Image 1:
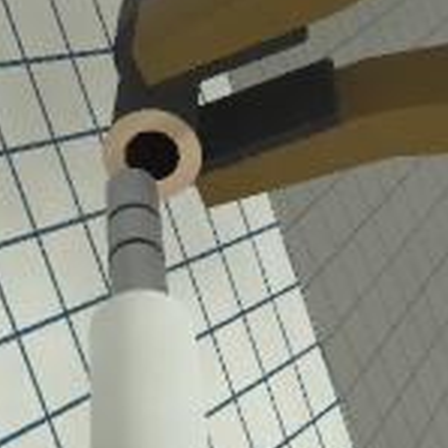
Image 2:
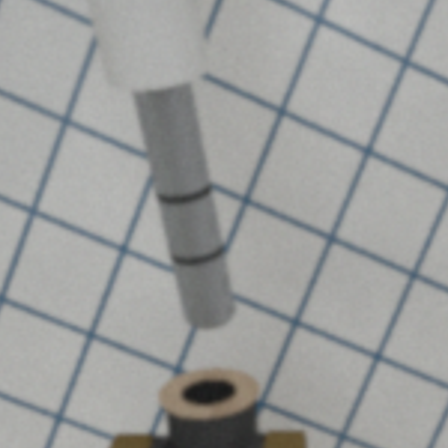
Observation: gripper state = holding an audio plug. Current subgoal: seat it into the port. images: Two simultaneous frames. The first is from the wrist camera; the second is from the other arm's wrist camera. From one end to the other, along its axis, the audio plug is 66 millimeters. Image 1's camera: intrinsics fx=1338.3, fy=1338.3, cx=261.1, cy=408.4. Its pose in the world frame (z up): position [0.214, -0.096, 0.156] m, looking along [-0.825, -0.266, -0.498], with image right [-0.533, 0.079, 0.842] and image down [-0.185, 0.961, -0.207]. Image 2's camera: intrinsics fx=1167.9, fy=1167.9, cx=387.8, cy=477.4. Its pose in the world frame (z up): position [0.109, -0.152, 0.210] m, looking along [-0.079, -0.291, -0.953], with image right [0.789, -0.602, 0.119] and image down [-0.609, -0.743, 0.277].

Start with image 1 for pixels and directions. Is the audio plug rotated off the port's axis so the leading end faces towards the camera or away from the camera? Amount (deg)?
towards, 1.9°
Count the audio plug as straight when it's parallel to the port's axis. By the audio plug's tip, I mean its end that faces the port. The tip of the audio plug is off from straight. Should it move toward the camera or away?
away
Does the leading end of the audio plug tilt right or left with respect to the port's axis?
left
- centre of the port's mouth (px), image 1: [152, 155]
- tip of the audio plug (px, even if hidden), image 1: [131, 187]
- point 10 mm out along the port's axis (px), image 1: [148, 193]
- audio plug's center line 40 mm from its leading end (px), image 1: [146, 393]
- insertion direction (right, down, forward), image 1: [-0.02, -0.60, 0.80]
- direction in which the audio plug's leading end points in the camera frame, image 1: [-0.11, -0.64, 0.76]
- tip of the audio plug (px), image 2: [211, 320]
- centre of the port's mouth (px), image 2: [209, 392]
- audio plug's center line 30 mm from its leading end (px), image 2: [158, 72]
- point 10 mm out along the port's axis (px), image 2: [200, 318]
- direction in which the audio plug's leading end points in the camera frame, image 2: [0.10, 0.79, 0.60]
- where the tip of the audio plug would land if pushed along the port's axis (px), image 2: [218, 384]
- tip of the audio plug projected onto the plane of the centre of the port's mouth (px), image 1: [135, 154]
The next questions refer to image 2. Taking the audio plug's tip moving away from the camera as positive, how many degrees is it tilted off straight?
2.9°
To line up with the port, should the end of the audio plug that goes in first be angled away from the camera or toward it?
toward
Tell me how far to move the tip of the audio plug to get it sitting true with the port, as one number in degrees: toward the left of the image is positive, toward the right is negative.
5.0°
